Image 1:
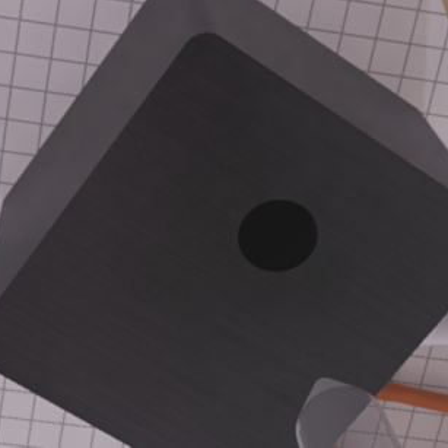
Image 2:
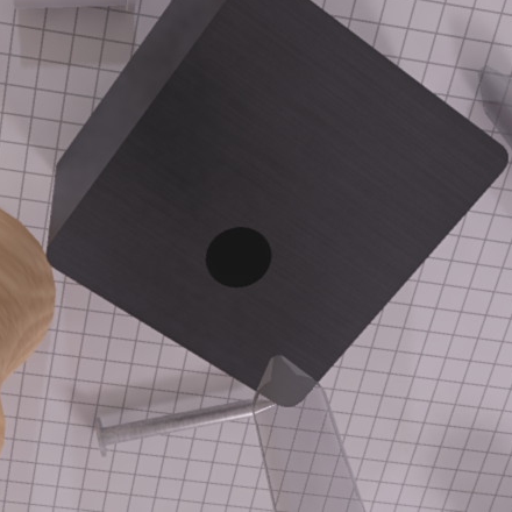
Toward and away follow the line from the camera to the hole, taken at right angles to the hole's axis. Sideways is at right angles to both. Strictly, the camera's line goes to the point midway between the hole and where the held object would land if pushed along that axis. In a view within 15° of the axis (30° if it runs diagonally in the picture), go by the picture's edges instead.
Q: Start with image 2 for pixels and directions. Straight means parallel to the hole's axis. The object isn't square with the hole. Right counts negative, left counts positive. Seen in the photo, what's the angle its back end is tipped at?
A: 3.9°
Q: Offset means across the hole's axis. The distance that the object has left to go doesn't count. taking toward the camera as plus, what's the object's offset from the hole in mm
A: +0.7 mm
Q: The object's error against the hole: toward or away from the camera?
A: Toward
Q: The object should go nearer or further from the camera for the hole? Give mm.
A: Further, 0.7 mm.
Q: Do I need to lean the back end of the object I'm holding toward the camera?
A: Yes.
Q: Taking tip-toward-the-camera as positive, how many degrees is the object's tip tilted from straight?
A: 5.8 degrees
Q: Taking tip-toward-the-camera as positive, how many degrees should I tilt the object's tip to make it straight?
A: -5.8 degrees
